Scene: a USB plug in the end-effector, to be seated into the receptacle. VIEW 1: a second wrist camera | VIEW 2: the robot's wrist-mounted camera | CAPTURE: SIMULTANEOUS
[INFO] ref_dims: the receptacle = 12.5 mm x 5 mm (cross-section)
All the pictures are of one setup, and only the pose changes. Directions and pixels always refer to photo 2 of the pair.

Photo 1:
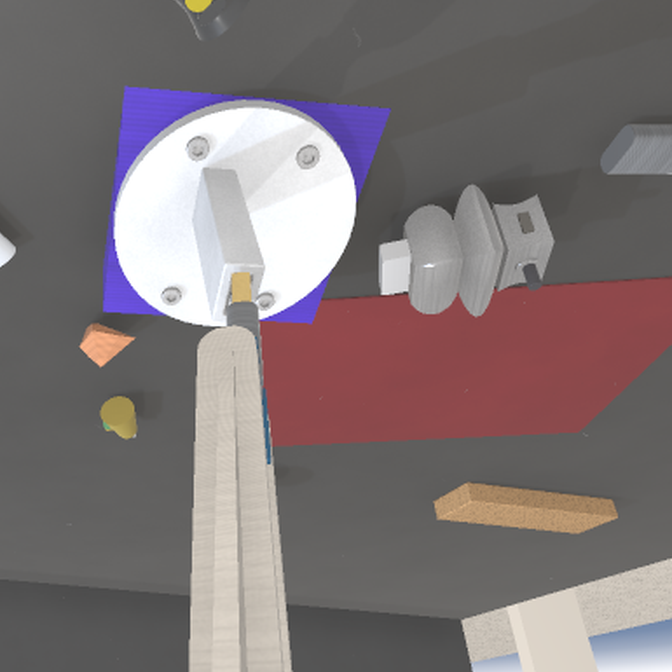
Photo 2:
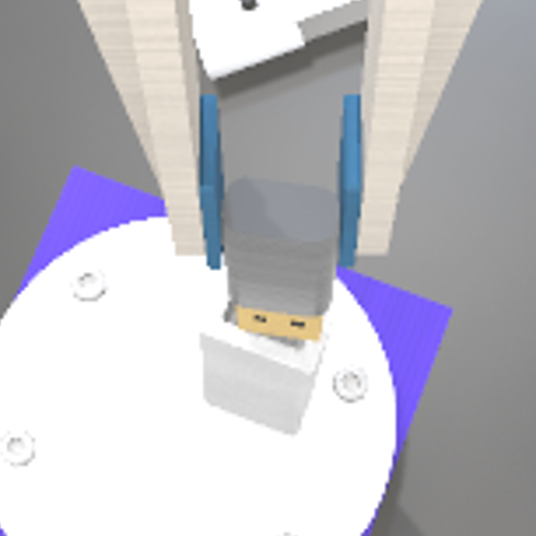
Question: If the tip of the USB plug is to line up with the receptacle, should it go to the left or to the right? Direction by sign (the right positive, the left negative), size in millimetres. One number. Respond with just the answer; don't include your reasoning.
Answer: -2.0
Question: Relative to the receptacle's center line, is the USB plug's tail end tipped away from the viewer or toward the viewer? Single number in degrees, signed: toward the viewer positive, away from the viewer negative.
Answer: -7
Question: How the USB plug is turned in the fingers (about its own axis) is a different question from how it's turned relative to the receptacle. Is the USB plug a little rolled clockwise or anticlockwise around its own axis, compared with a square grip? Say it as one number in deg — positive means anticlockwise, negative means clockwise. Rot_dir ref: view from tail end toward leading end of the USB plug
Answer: -9
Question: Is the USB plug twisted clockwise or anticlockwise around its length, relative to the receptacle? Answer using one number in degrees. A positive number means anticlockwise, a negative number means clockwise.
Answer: 12
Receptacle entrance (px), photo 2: (267, 319)
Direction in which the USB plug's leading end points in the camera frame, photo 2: [0.00, 0.33, 0.94]

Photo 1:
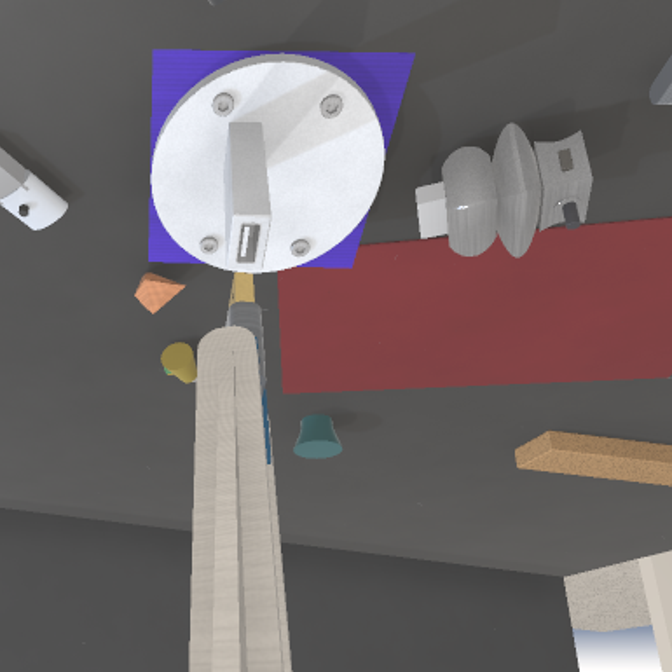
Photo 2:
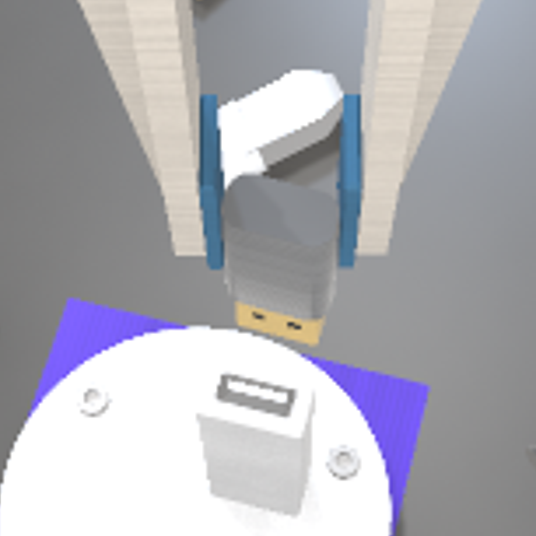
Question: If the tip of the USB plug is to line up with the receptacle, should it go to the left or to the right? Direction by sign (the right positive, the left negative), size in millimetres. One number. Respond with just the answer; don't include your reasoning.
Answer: -4.2
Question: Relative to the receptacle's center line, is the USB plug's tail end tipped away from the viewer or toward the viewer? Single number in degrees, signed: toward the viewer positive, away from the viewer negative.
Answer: 0
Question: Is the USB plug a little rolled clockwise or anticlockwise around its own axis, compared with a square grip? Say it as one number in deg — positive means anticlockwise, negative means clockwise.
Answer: -16
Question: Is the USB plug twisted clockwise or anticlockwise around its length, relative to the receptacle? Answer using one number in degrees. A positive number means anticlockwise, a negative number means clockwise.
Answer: -2
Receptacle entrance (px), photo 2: (255, 395)
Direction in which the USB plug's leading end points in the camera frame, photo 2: [0.00, 0.33, 0.94]

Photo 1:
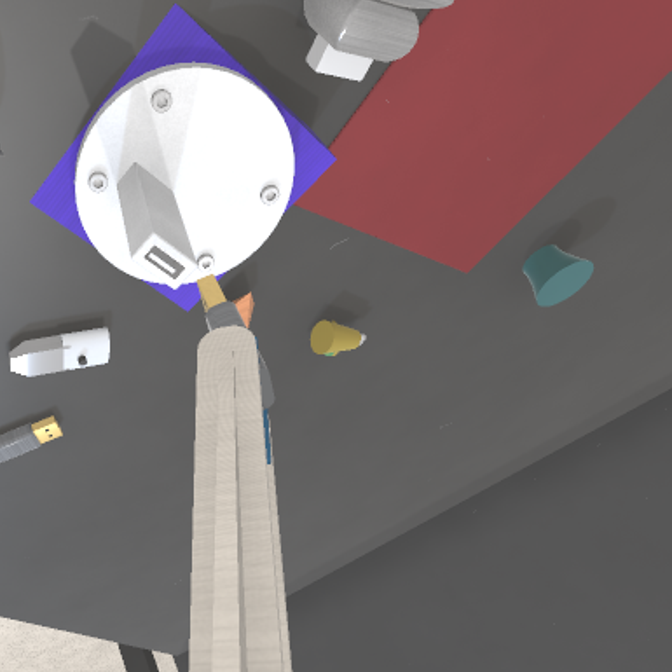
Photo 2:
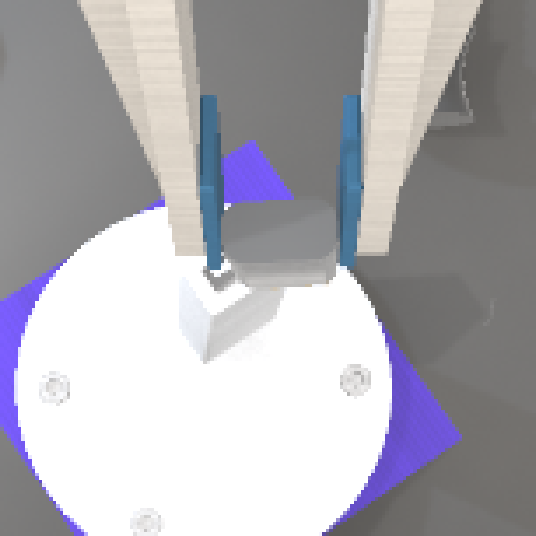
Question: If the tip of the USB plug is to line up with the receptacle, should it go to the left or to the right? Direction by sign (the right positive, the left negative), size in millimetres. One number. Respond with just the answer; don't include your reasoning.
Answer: -5.5
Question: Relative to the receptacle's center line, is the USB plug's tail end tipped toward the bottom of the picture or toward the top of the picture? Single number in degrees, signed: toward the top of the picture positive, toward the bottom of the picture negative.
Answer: -5
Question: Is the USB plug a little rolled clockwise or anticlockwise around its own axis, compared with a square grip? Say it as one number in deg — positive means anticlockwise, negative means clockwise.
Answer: 3
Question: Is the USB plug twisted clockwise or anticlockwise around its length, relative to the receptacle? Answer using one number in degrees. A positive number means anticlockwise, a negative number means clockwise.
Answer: -32
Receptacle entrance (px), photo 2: (239, 261)
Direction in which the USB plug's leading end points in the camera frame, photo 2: [0.04, 0.05, 1.00]

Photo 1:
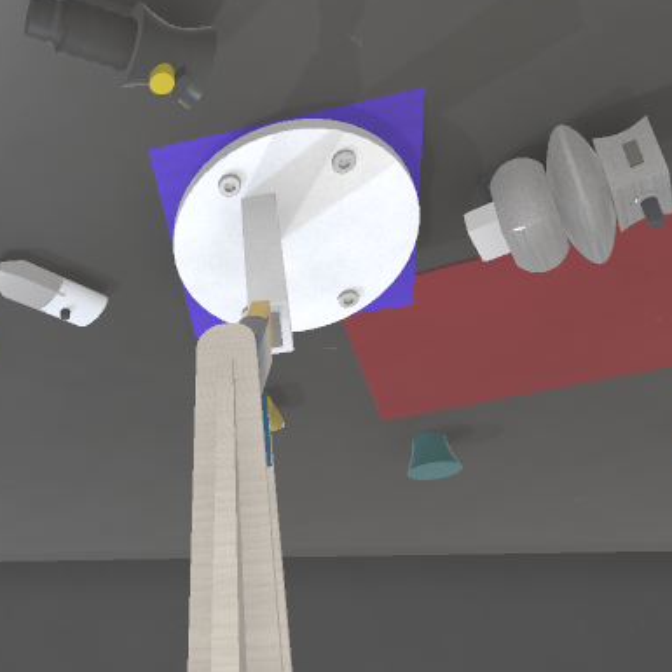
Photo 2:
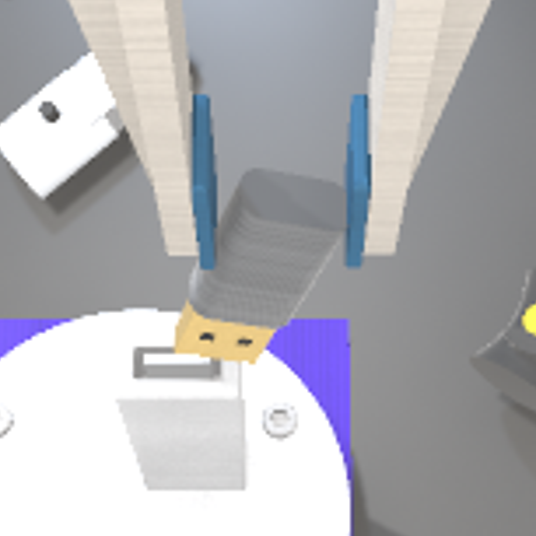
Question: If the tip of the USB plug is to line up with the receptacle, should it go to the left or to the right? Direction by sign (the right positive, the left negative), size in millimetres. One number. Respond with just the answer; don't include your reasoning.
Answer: -5.8
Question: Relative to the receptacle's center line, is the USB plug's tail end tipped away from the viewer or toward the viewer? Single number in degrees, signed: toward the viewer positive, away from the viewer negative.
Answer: -7
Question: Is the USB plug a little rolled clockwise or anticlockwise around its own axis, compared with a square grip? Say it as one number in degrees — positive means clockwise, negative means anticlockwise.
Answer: -2
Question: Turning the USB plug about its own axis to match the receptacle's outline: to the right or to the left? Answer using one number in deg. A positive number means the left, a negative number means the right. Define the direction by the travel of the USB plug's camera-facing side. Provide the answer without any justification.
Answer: 0
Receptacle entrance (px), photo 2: (176, 362)
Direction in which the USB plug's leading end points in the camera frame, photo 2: [-0.31, 0.47, 0.83]

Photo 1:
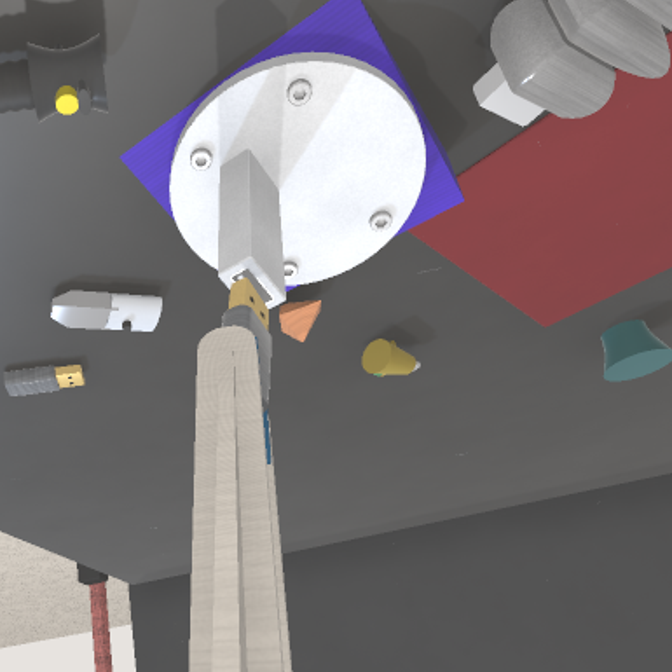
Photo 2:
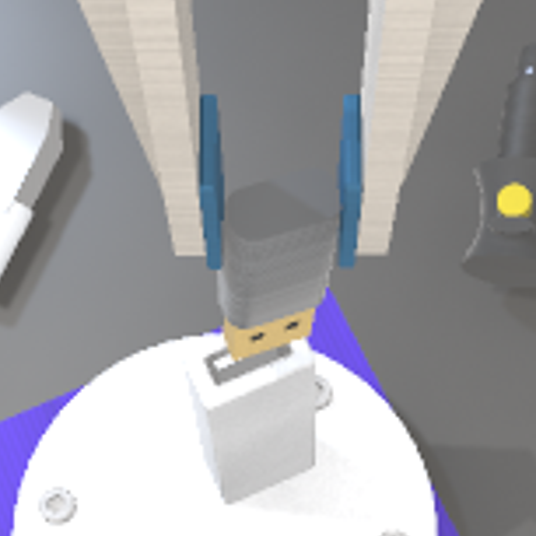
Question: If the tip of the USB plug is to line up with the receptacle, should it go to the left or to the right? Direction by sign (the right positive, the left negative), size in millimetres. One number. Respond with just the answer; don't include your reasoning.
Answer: -2.9
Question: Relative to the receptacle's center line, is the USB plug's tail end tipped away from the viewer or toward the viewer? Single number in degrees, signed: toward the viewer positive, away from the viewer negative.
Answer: -3
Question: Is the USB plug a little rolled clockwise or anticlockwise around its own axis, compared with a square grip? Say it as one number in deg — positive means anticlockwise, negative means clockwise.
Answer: 22
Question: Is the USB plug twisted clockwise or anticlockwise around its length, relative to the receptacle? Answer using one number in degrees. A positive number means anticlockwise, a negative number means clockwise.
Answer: -3
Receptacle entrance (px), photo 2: (248, 355)
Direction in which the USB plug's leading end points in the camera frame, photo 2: [-0.07, 0.41, 0.91]
